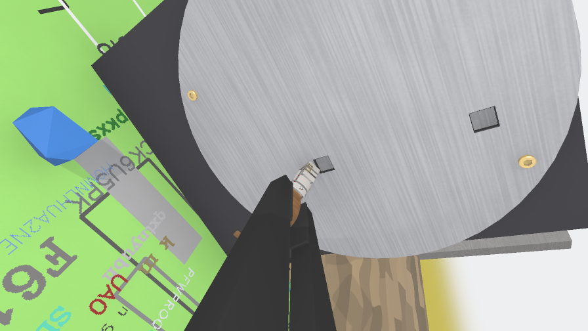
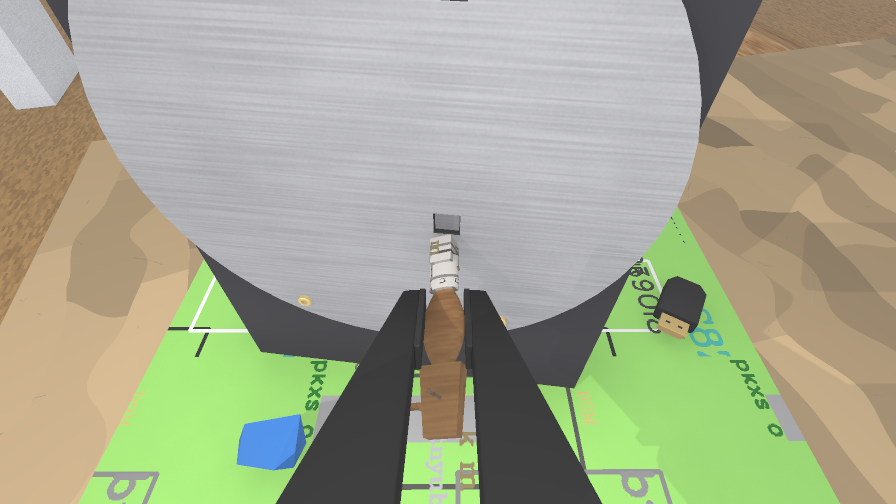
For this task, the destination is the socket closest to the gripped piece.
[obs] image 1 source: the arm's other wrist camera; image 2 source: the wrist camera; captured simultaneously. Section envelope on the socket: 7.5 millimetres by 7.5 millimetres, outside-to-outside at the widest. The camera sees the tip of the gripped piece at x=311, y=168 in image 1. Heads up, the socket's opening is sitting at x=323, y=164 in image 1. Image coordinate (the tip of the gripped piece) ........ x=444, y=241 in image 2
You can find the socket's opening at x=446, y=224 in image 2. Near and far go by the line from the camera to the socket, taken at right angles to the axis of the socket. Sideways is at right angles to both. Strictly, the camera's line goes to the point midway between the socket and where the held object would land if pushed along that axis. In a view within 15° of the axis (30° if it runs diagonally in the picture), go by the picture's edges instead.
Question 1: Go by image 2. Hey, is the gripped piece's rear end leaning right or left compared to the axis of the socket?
Right
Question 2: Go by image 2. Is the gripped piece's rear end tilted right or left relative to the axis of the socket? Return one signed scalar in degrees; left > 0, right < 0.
-8.1
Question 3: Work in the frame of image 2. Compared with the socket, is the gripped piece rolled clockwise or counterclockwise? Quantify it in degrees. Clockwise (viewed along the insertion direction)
Counterclockwise, 21.5°
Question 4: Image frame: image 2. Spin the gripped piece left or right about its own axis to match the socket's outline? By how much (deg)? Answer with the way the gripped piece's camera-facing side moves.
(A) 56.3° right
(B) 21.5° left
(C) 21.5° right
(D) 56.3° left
C
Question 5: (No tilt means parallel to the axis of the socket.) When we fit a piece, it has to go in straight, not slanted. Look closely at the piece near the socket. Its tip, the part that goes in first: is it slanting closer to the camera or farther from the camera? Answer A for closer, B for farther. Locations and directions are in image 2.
A
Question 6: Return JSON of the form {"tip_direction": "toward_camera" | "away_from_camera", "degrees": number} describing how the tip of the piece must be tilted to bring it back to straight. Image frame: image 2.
{"tip_direction": "away_from_camera", "degrees": 9.7}
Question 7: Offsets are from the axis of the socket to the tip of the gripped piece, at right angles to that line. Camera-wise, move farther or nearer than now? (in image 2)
Nearer
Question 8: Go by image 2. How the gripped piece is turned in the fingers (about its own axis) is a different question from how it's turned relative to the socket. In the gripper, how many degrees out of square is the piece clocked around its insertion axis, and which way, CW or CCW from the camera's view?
21.5° CCW
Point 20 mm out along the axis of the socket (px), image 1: x=311, y=188
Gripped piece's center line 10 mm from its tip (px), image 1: x=302, y=182
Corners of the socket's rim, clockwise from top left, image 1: x=313, y=160, x=327, y=155, x=334, y=169, x=320, y=173
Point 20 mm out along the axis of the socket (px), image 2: x=437, y=276
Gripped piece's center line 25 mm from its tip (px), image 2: x=443, y=316
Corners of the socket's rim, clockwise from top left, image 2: x=434, y=214, x=459, y=216, x=458, y=234, x=434, y=232
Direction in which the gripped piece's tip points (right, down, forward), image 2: [0.00, -0.84, 0.54]
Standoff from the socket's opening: 1.0 mm
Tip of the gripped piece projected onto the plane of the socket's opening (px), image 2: x=445, y=239
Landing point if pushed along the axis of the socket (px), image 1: x=311, y=167
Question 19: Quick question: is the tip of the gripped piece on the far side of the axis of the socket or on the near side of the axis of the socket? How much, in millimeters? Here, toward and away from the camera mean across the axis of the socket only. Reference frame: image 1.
Far side, 4.6 mm
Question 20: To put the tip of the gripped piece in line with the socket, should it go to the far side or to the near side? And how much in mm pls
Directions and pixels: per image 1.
Near side, 4.6 mm
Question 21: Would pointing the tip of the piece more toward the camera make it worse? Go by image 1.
Yes
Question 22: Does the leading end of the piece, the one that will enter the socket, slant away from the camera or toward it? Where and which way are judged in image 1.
toward
